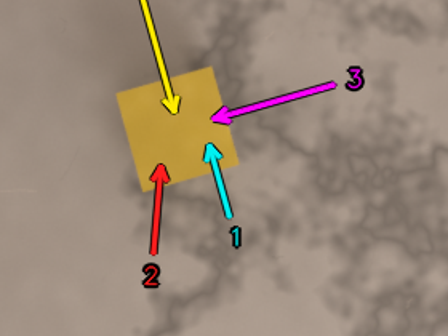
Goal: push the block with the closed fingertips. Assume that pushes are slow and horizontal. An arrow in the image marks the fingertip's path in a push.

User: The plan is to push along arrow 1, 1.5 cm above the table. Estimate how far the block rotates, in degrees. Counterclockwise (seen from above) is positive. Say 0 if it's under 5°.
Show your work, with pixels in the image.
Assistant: The push goes from (229, 216) to (209, 146).
In the image, it goes mostly up.
The center of mass is at (179, 128).
The push's line passes right of the center of mass.
Pushing up, right of the center of mass, turns it counterclockwise.
Answer: 16
